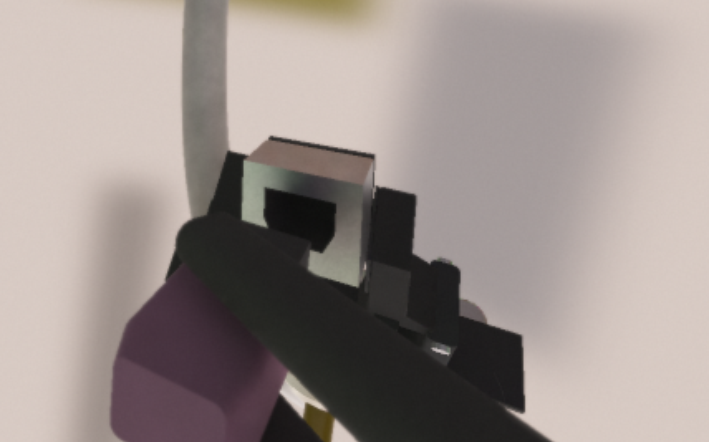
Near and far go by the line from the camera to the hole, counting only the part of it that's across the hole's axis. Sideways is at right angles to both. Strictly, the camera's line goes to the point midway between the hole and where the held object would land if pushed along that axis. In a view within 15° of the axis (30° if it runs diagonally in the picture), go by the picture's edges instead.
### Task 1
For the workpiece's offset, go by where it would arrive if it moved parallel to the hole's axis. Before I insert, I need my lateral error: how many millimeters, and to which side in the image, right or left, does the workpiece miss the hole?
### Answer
1 mm, left
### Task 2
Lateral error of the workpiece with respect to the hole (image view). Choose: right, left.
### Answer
Left
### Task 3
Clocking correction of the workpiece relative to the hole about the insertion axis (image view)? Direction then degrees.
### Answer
CCW 2.4 deg
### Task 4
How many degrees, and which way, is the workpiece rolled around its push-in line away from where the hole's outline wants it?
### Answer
2.4° clockwise.
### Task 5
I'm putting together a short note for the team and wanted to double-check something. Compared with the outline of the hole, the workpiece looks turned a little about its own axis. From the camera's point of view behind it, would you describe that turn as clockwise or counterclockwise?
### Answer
Clockwise
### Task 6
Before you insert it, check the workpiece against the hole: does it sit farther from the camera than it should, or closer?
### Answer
Farther
